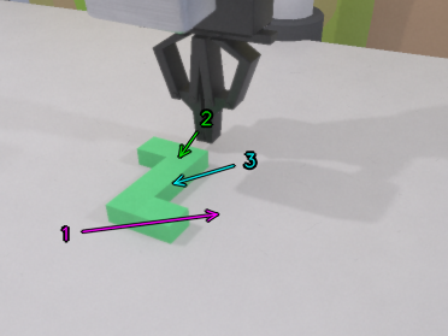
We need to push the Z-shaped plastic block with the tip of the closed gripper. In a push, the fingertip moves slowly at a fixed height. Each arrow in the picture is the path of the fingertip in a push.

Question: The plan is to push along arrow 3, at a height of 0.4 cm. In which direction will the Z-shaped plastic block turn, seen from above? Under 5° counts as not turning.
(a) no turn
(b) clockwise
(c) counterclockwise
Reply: c
